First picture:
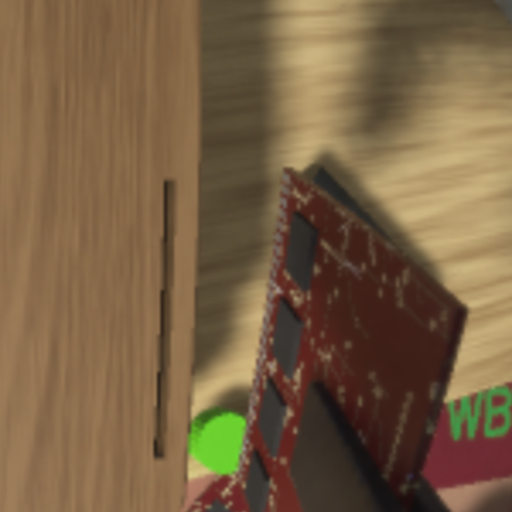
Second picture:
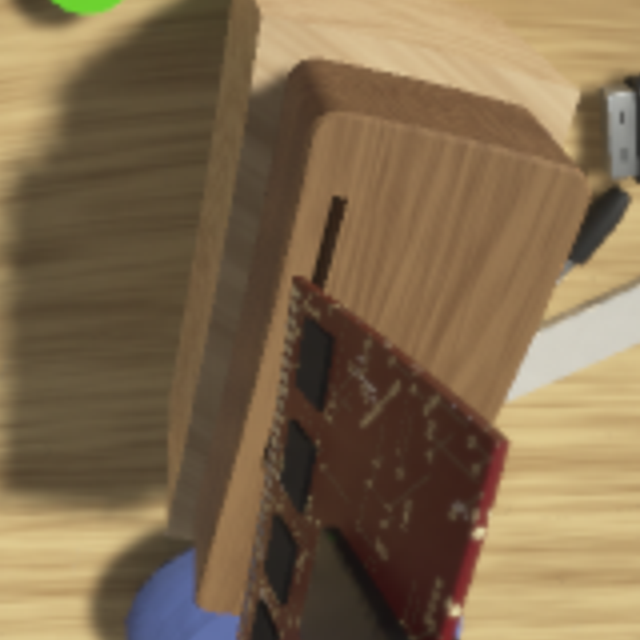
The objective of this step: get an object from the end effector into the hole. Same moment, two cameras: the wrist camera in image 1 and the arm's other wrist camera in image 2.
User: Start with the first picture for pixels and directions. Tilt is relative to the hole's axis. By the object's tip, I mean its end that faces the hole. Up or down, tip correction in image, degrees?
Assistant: Down 21°

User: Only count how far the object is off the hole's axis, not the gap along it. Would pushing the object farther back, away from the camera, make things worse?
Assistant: Yes

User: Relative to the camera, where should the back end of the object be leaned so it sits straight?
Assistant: Away from the camera

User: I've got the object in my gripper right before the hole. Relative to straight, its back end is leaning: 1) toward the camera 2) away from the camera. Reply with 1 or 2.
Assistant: 1
